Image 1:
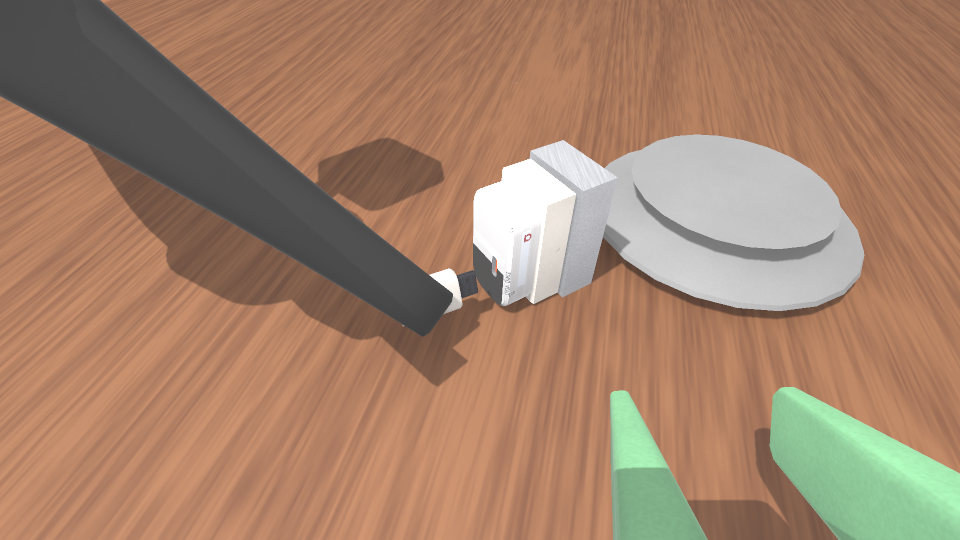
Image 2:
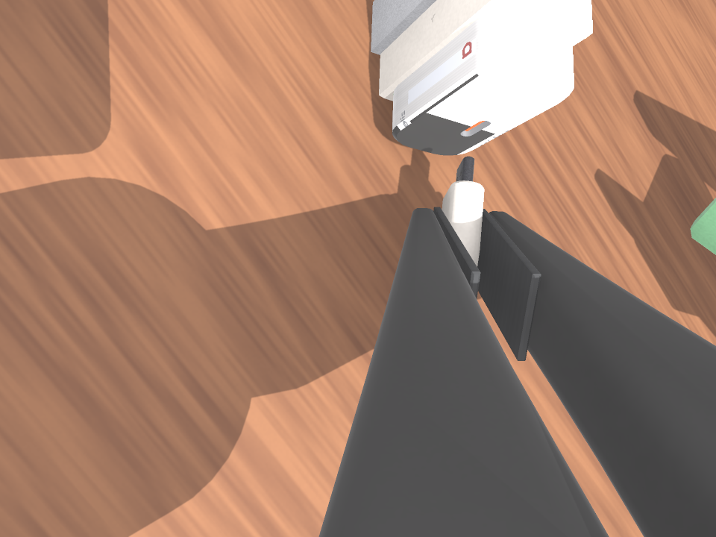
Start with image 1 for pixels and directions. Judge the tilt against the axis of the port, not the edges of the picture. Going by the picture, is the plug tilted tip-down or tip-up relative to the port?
tip-down
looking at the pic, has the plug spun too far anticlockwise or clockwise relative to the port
anticlockwise
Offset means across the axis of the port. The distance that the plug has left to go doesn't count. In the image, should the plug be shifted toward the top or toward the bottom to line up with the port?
Toward the top
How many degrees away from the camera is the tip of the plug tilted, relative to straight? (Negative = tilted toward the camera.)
-3°
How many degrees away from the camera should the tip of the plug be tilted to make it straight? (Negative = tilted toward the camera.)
3°
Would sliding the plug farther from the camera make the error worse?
Yes
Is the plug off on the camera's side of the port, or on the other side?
the other side
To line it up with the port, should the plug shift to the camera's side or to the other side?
the camera's side
